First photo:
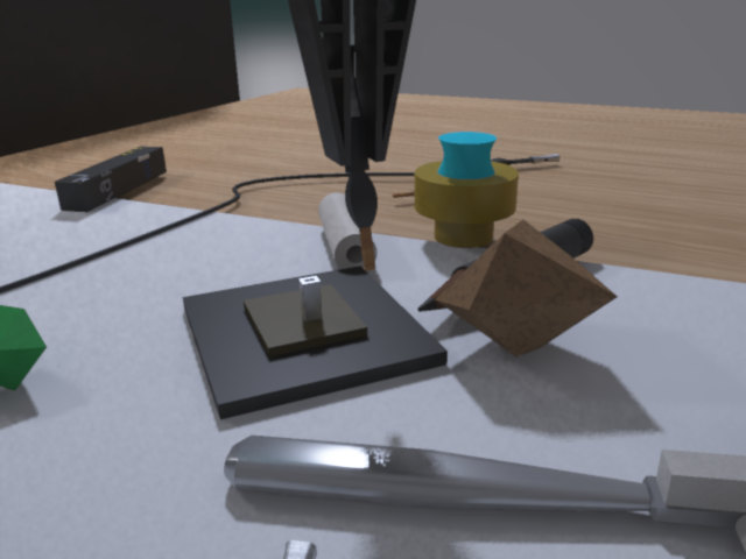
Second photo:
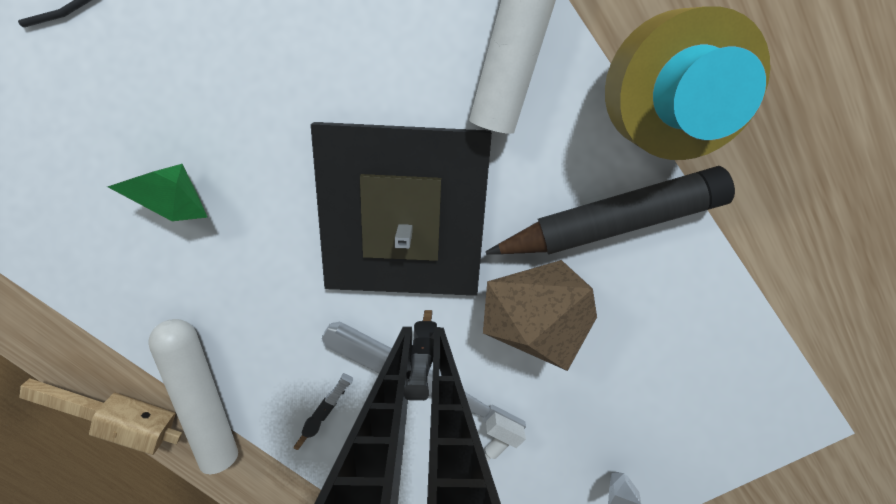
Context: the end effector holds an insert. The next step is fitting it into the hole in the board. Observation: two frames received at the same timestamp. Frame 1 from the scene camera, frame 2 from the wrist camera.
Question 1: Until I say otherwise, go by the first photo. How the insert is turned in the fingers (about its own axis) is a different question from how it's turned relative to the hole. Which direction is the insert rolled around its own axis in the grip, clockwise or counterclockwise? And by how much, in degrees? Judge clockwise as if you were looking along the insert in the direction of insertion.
Can't tell exactly from this view: somewhere between 7° clockwise and 25° counterclockwise. I'd look again from closer, or from another side.
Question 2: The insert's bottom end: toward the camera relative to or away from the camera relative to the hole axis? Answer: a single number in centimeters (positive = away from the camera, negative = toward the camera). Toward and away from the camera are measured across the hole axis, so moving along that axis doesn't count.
-2.2
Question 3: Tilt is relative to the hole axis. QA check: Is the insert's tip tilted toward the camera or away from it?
The tip is tilted 13° toward the camera.
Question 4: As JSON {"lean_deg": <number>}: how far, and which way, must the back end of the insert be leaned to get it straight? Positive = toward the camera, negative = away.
{"lean_deg": 13}
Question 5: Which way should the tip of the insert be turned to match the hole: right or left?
Left
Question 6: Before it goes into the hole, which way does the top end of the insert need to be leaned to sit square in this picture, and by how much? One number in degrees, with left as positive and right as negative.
-5°
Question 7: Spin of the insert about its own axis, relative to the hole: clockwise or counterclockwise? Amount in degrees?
Hard to tell from this view: somewhere between 9° clockwise and 23° counterclockwise. I'd look again from closer, or from another side.
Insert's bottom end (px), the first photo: (370, 269)
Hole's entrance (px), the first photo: (309, 280)
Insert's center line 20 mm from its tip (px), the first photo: (362, 207)
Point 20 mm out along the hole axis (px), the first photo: (306, 226)
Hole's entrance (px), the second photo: (402, 243)
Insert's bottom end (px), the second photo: (428, 311)
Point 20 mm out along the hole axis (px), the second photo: (397, 264)
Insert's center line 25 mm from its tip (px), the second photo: (425, 334)
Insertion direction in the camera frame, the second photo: [0.01, -0.44, 0.90]
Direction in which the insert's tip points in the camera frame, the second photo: [0.01, -0.21, 0.98]
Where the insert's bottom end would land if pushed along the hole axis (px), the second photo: (429, 297)
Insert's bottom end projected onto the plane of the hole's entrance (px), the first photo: (371, 303)
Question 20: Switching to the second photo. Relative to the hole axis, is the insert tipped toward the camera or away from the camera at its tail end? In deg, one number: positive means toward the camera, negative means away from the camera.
14
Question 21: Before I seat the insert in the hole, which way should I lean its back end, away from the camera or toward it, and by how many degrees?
Away from the camera, by 14 degrees.
